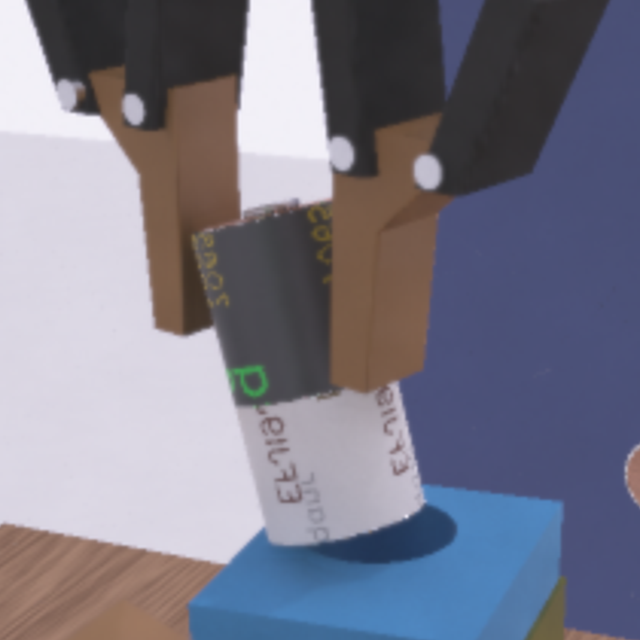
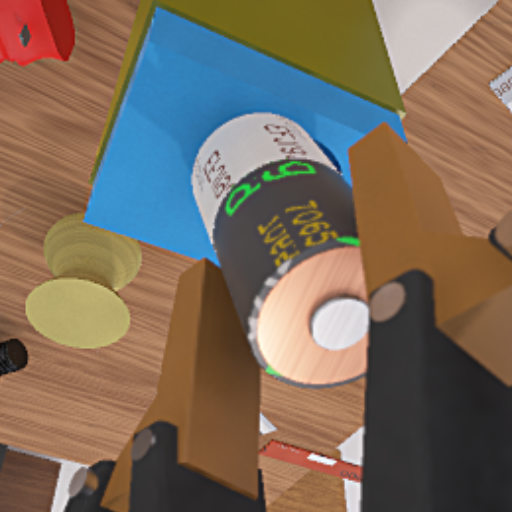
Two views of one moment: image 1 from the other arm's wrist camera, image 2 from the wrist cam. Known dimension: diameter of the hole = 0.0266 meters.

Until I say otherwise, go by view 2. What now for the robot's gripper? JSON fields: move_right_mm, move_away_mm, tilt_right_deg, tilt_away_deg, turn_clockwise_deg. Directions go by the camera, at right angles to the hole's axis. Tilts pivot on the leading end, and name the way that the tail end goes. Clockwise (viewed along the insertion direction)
{"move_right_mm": 4.8, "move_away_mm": 5.6, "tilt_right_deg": -14, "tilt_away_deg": 11, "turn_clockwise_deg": 0}
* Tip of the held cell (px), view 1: x=346, y=522
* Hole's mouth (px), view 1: x=377, y=529
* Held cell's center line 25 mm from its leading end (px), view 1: x=310, y=371
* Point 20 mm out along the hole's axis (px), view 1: x=376, y=415
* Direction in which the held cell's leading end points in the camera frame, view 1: [0.23, 0.94, 0.27]
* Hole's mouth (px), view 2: x=280, y=186
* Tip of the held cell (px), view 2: x=256, y=176
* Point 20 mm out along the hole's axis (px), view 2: x=283, y=250
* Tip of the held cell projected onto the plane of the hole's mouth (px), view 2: x=256, y=165
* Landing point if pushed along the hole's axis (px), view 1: x=347, y=543

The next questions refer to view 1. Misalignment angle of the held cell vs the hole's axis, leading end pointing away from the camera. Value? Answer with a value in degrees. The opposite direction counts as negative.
-12

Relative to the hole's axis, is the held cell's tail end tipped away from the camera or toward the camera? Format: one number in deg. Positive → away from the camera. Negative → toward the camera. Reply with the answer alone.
12
